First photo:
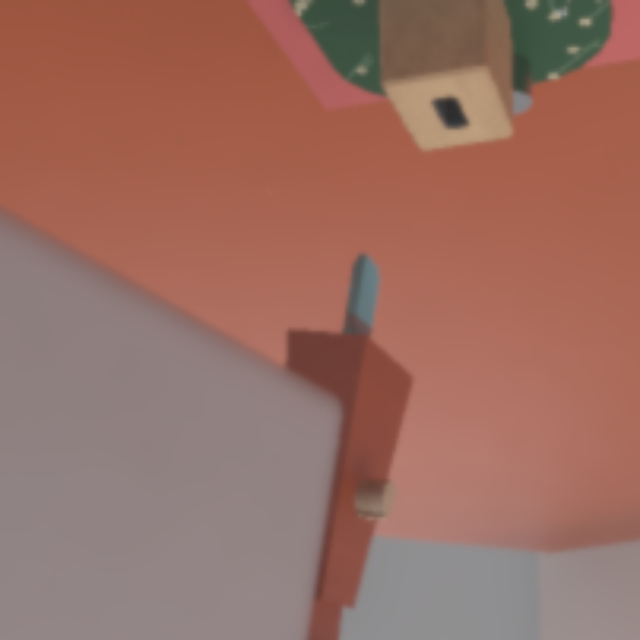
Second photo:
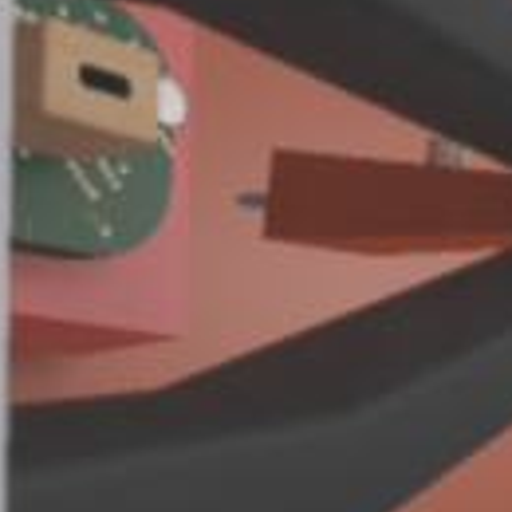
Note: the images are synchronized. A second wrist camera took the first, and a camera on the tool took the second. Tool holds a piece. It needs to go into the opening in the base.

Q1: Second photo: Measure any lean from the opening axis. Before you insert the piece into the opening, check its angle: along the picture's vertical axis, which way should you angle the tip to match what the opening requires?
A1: Down
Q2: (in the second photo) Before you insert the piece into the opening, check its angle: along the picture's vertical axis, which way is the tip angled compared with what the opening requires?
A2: Up
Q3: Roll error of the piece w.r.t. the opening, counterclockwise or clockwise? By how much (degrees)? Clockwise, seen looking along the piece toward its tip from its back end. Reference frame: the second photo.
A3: Counterclockwise, 3 degrees
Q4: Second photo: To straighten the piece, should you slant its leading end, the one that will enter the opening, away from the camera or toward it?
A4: toward
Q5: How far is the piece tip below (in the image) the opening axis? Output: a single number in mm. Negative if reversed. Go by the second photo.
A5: 18.3
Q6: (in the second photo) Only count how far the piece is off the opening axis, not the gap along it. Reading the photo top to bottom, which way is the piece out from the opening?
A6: Toward the bottom
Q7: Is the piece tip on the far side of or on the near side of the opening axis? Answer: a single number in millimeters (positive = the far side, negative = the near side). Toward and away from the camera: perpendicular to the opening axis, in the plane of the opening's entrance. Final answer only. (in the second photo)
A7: 5.4
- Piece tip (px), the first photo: (368, 260)
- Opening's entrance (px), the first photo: (450, 113)
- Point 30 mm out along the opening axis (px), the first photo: (460, 377)
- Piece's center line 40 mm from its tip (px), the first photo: (320, 568)
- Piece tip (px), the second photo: (251, 202)
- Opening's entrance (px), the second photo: (105, 81)
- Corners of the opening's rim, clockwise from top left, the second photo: (81, 63), (130, 80), (129, 99), (80, 83)
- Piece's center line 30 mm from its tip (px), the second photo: (442, 207)
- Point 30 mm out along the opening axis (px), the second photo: (301, 29)
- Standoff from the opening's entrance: 10.6 mm
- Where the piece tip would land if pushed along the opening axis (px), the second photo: (186, 216)
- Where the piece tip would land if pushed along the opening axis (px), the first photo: (365, 176)
